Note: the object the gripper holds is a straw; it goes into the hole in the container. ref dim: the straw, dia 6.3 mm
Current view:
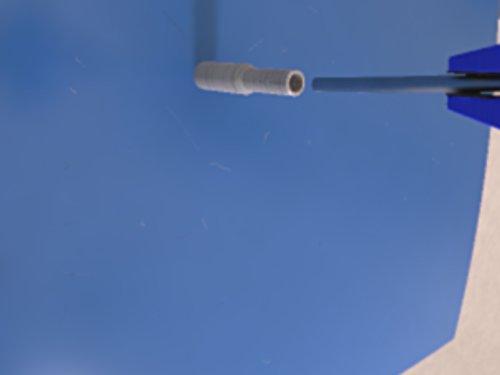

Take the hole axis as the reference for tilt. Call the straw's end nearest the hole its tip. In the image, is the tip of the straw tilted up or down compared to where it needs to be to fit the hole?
down

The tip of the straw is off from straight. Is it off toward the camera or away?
away

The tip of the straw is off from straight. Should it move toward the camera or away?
toward

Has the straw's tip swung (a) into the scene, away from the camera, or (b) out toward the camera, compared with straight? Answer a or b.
a

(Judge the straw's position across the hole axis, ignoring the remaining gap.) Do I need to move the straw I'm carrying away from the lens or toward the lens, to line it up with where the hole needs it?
I need to move it away from the lens.
